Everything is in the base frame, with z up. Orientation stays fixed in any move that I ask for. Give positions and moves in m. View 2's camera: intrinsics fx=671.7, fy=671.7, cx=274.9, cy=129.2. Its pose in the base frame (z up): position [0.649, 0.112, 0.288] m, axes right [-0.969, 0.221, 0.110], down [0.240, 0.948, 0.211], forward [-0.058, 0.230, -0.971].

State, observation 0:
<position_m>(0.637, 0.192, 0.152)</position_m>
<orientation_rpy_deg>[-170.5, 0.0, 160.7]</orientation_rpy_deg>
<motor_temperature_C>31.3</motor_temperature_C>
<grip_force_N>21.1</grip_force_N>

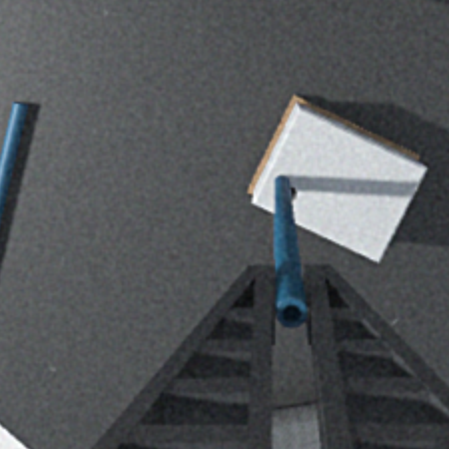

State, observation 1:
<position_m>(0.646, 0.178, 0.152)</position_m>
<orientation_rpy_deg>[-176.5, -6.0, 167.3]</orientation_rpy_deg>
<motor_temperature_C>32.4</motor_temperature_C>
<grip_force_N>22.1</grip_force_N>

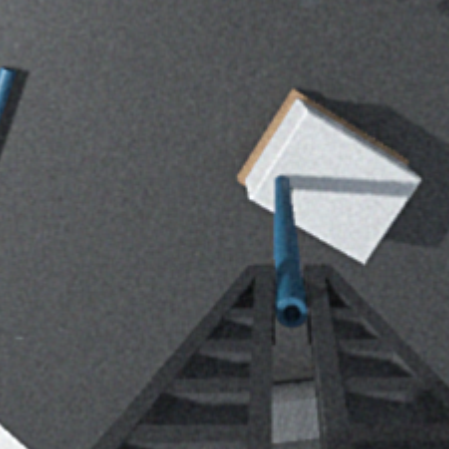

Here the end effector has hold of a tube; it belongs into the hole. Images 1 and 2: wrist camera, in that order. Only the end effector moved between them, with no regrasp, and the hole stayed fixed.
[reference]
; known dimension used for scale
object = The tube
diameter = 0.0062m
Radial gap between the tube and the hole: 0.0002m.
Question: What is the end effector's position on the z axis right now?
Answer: 0.152
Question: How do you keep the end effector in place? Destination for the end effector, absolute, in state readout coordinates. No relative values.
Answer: (0.646, 0.178, 0.152)
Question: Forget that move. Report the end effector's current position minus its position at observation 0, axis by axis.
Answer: (0.009, -0.014, 0.000)
